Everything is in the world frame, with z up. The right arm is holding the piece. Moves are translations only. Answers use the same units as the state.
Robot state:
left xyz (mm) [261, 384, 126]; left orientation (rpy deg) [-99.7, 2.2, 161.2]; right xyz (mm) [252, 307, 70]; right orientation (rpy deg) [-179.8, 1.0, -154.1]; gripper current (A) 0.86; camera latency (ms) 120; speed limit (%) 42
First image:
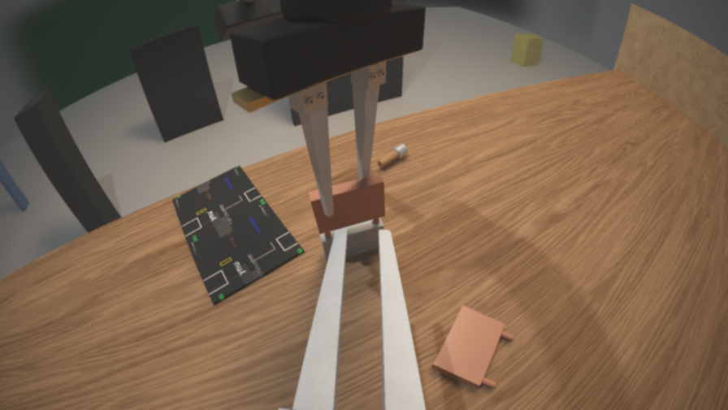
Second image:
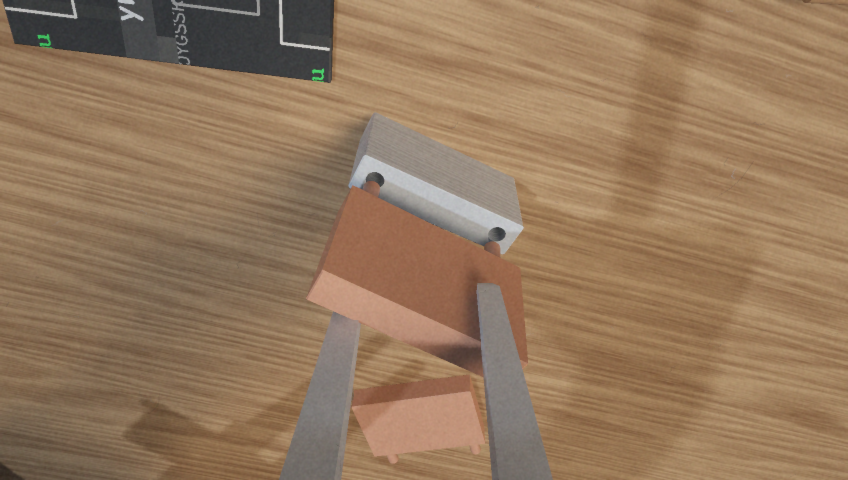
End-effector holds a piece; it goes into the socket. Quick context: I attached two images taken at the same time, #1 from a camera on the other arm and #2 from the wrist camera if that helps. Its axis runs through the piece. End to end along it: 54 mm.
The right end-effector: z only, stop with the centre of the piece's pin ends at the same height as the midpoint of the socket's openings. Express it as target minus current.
[0, 0, -2]
